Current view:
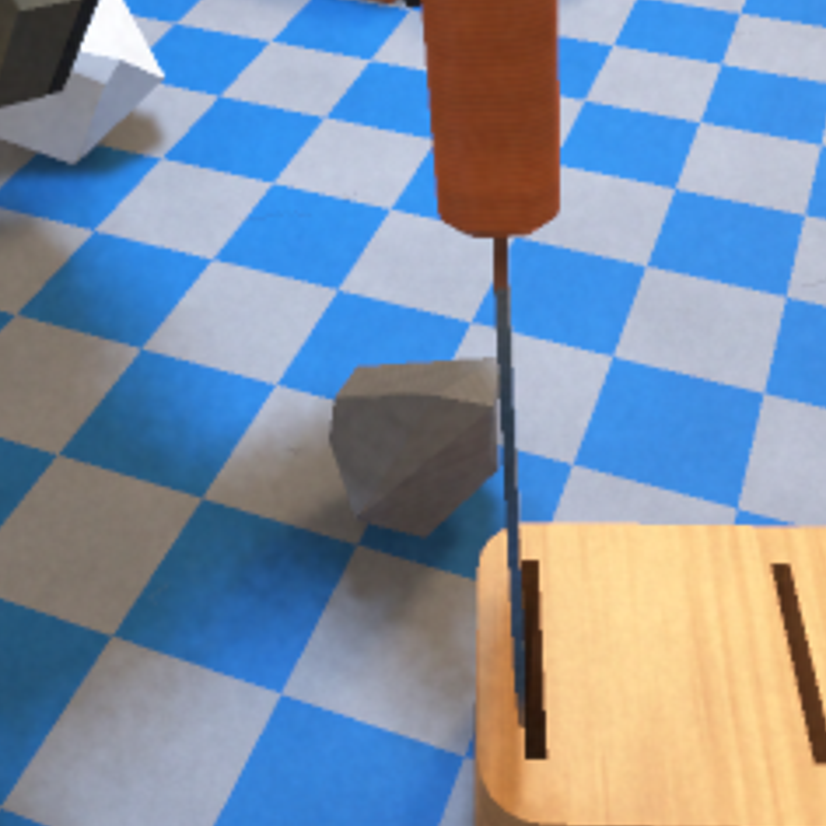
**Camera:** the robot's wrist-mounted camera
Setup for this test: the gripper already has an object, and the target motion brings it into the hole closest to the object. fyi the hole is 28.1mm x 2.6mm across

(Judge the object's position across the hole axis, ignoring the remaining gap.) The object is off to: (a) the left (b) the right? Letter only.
a

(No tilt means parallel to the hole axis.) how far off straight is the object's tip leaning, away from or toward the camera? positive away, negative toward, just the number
-5.2°

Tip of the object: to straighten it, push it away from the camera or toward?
Away

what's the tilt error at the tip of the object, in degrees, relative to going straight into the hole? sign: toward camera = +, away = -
+5.2°

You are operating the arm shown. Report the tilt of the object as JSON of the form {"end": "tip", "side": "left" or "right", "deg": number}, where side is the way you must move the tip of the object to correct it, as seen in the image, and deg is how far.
{"end": "tip", "side": "left", "deg": 4.1}
